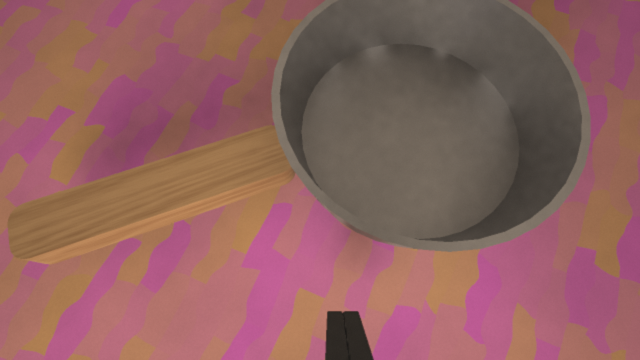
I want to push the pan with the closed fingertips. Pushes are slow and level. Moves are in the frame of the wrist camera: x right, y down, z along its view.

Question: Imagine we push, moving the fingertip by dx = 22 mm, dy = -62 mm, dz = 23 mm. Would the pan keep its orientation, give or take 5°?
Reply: Yes

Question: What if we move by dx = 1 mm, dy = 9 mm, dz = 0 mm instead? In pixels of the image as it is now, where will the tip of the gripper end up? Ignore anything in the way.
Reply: (344, 352)

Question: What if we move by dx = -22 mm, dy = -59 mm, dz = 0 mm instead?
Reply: (282, 164)

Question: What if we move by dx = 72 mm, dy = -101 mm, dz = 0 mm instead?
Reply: (541, 47)
